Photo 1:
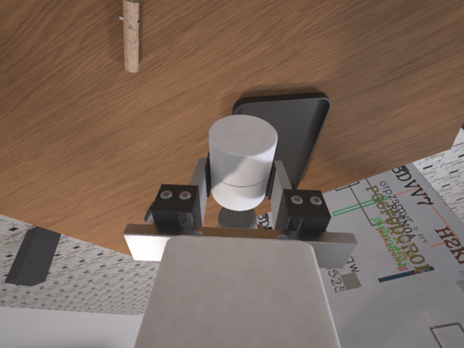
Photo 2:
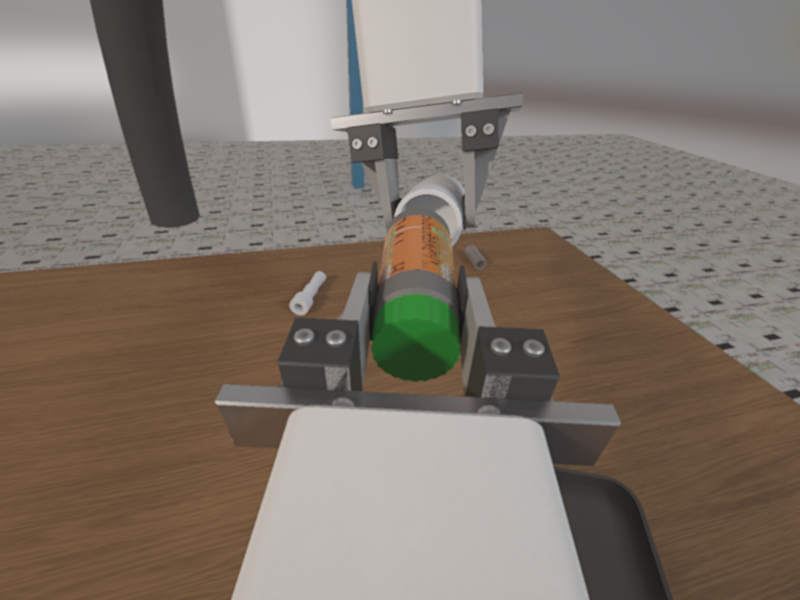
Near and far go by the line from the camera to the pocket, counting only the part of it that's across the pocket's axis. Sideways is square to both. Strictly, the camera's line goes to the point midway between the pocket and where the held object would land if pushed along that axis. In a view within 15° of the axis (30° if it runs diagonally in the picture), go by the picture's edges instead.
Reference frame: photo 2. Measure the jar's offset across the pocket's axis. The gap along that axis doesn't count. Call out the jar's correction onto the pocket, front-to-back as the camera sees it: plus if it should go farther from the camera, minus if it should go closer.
+3 mm

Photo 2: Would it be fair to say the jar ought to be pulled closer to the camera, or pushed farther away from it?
pushed

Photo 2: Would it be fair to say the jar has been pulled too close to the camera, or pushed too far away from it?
pulled

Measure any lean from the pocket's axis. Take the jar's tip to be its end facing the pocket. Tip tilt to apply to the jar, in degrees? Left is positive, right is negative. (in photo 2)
-13°

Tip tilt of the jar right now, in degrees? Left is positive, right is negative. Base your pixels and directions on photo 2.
+13°

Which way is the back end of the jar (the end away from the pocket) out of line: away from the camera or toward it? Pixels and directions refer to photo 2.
Away from the camera
